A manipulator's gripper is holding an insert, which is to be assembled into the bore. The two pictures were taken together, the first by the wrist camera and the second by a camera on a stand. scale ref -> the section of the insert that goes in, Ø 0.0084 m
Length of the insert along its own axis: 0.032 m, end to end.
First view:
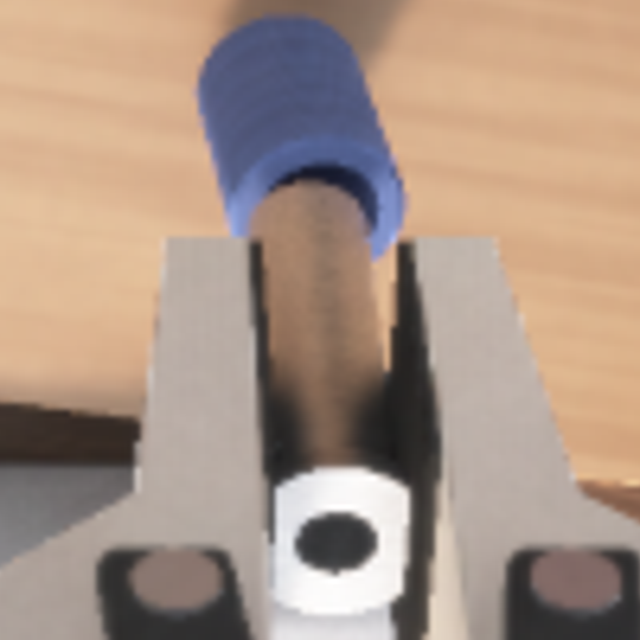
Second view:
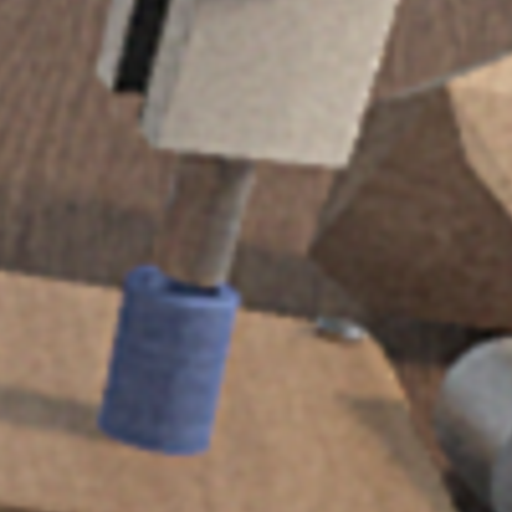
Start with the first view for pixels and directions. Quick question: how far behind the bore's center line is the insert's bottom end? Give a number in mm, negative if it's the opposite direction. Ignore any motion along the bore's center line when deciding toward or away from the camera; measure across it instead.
-0.4
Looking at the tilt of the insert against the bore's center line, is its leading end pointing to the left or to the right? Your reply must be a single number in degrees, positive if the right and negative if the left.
+6
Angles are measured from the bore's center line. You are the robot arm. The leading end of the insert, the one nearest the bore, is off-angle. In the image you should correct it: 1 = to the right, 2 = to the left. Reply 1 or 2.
2
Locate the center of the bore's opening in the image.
x=318, y=215
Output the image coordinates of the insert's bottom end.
x=306, y=233
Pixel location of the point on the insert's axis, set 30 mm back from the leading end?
x=333, y=516
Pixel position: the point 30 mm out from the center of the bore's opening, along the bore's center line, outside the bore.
x=403, y=486
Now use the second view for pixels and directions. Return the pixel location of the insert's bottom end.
x=189, y=268
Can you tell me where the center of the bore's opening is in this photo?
x=182, y=284
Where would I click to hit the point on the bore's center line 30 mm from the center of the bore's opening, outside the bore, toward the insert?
x=233, y=22
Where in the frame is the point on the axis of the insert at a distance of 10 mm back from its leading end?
x=210, y=185
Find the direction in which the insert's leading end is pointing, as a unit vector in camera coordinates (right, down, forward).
[-0.19, 0.93, 0.31]
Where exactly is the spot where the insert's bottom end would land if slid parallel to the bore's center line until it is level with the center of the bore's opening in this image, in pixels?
x=185, y=288
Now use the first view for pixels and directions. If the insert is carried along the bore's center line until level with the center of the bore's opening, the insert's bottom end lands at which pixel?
x=301, y=215
